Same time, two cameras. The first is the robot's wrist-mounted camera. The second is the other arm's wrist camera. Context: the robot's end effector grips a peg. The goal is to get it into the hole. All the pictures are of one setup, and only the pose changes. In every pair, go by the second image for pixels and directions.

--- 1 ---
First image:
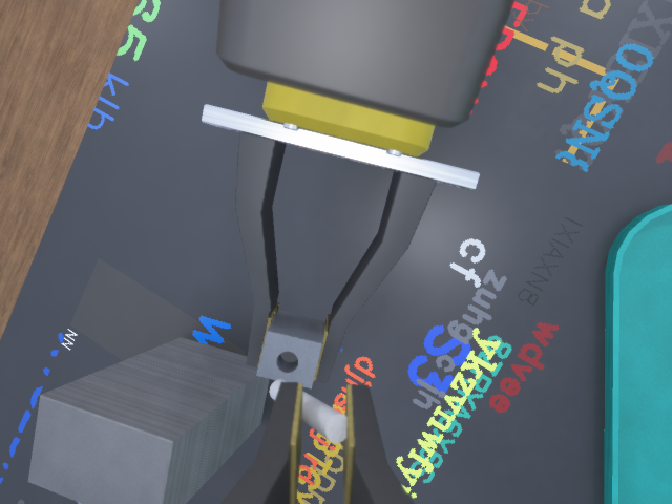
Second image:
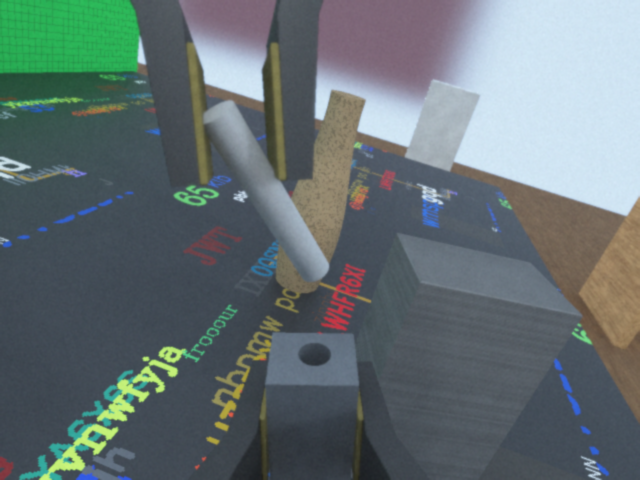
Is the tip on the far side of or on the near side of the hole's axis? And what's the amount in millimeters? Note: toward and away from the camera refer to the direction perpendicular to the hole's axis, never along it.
far side, 1.5 mm

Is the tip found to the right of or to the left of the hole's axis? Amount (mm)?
left, 0.3 mm

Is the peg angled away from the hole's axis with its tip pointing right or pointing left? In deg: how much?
right, 25°
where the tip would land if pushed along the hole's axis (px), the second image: [313, 349]

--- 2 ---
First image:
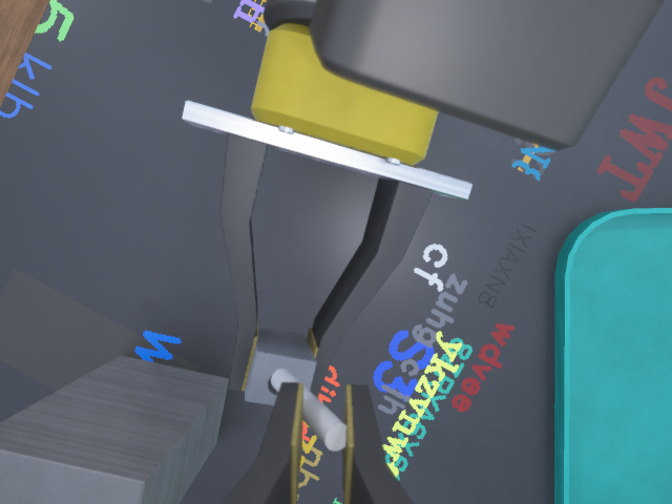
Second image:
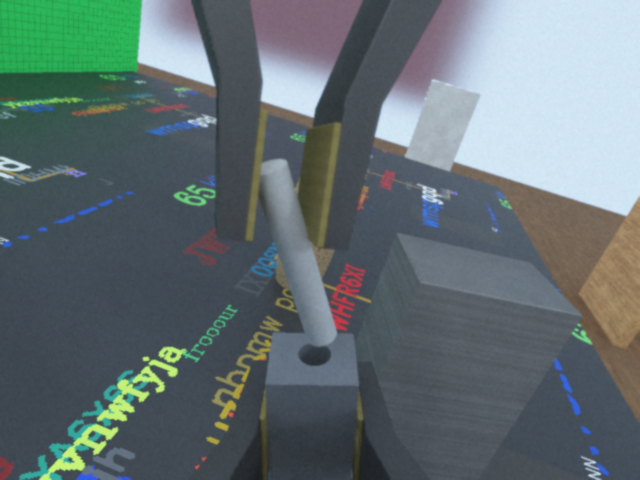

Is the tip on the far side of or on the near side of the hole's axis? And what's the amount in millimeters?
near side, 4.9 mm

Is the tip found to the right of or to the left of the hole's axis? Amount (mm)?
right, 1.5 mm

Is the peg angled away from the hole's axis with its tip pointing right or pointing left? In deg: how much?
right, 15°
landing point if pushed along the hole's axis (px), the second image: [320, 370]

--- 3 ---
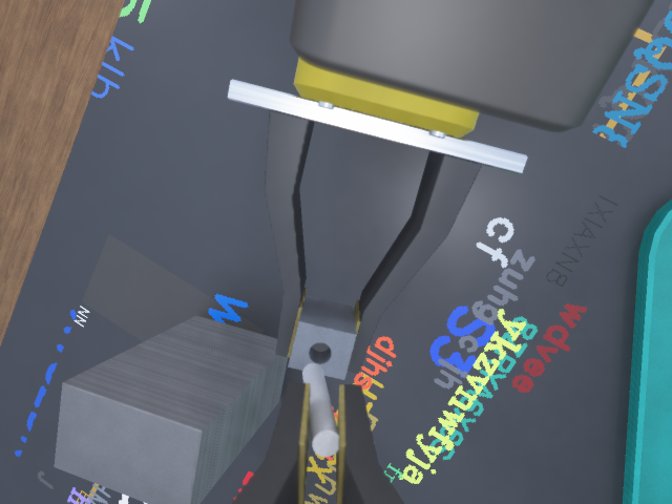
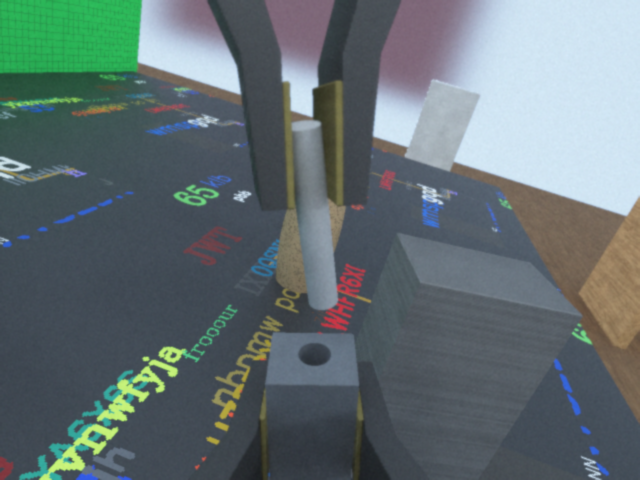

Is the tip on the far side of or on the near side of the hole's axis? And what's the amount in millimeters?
far side, 1.1 mm

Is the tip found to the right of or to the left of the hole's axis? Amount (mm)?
right, 1.6 mm

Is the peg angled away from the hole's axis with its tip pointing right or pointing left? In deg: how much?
right, 7°
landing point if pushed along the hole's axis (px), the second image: [321, 350]

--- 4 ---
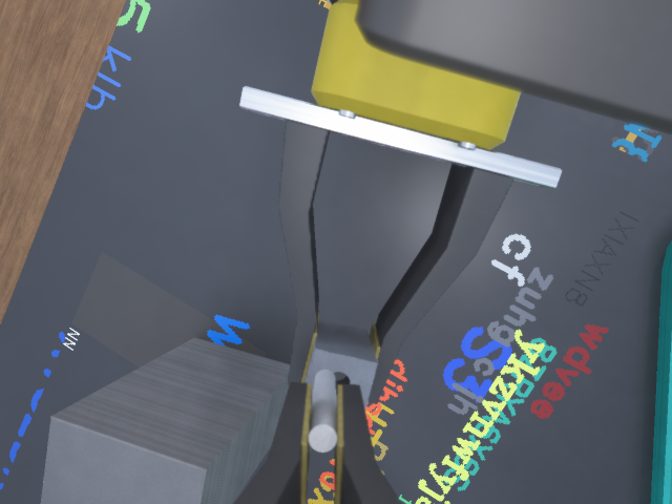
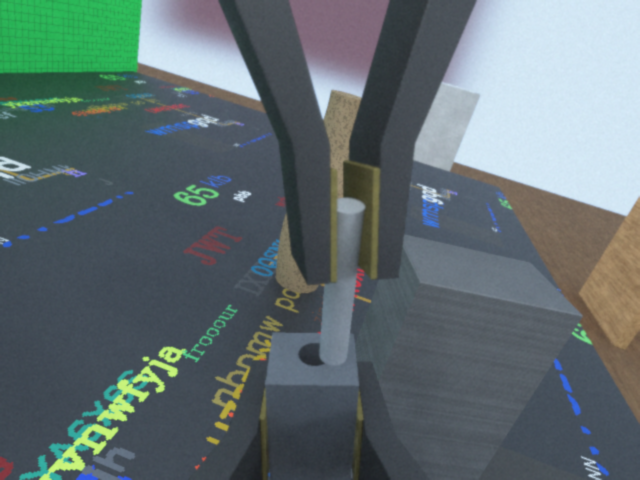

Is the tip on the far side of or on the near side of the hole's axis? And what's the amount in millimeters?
near side, 0.4 mm

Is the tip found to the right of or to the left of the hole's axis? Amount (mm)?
right, 4.2 mm

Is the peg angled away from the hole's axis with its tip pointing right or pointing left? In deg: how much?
left, 2°
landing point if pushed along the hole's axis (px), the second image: [333, 356]

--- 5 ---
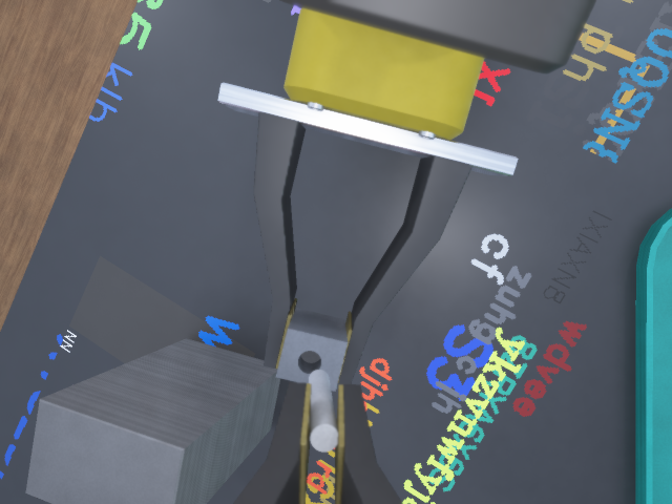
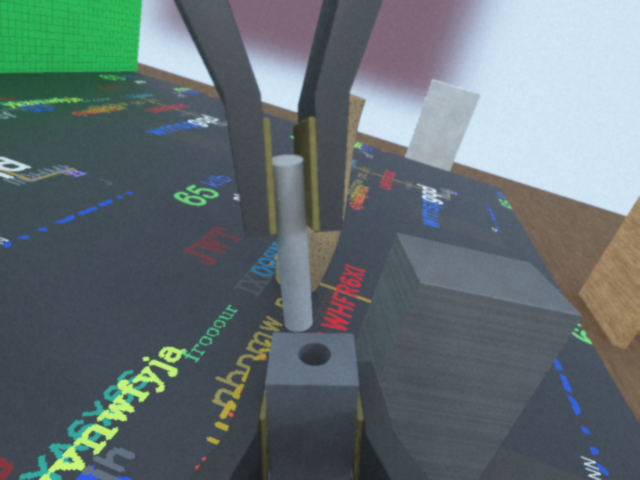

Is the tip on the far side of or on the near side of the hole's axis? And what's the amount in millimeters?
far side, 2.3 mm

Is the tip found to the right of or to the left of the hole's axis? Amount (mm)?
left, 3.7 mm

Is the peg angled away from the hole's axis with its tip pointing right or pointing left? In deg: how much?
right, 3°
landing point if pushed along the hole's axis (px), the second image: [298, 346]

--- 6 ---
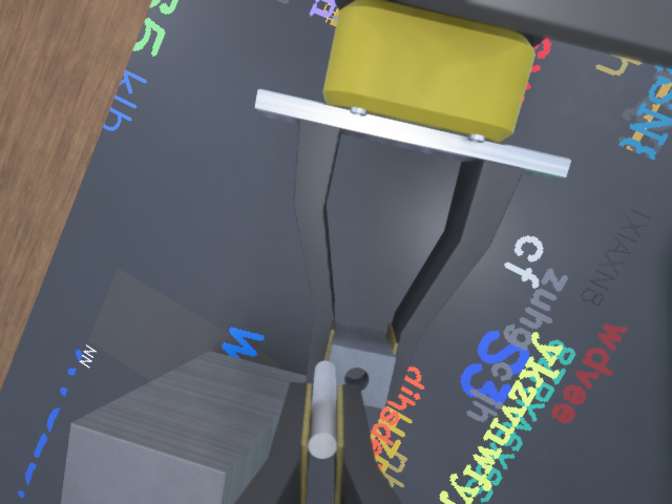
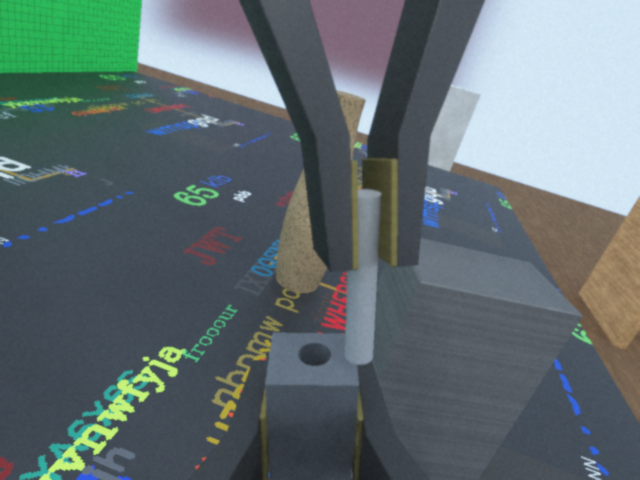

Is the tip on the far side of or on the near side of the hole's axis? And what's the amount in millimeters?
near side, 0.2 mm

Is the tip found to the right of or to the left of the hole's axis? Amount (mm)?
right, 9.9 mm

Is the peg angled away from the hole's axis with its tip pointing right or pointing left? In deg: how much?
right, 2°
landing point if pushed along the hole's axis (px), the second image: [358, 357]
